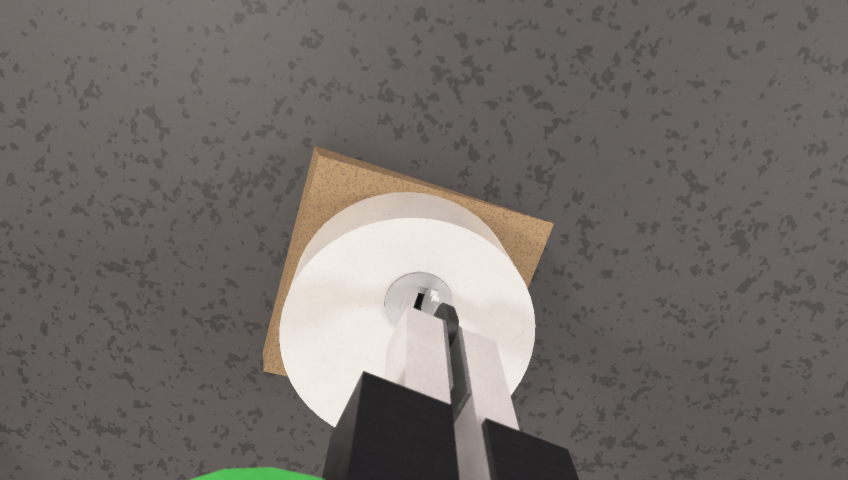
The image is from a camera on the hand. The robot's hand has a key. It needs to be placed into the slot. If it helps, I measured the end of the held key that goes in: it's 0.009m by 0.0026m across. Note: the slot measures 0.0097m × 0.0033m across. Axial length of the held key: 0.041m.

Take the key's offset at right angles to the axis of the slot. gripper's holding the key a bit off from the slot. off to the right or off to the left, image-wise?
to the right
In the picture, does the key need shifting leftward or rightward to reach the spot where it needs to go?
It needs shifting leftward.
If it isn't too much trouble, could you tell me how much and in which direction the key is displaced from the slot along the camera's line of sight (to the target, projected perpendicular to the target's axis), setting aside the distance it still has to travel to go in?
4.3 mm toward the camera
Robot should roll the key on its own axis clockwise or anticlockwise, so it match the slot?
anticlockwise
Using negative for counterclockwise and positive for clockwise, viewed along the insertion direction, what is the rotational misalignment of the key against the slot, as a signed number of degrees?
+7°
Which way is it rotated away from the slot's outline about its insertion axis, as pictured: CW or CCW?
CW
